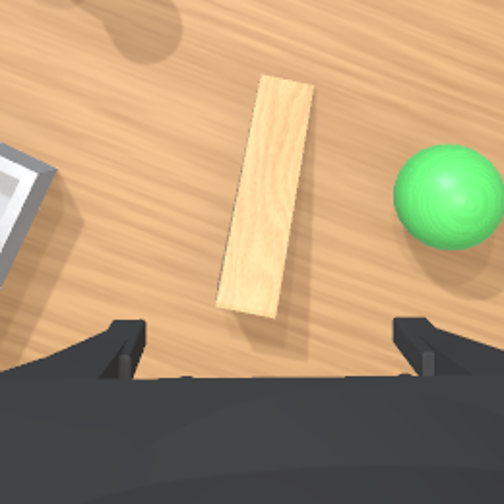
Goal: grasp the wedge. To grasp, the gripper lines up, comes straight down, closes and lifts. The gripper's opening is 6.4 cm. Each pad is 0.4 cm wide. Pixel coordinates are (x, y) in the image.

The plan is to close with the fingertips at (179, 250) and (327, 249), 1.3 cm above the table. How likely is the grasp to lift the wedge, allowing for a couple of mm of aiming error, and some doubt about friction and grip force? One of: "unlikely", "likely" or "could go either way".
likely
